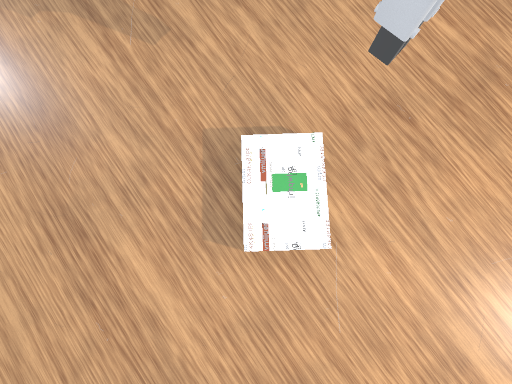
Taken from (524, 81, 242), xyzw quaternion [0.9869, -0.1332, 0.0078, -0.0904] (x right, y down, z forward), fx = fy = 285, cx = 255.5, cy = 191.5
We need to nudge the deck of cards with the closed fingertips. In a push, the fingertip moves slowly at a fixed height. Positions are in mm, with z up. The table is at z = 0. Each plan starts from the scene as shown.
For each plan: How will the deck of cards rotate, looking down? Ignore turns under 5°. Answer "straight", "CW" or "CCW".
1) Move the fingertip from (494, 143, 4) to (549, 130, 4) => CW
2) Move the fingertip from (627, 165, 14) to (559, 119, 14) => CCW
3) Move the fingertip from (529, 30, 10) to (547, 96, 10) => straight
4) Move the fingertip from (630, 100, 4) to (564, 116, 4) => straight
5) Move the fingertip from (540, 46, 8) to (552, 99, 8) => straight
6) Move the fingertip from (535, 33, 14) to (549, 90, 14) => straight
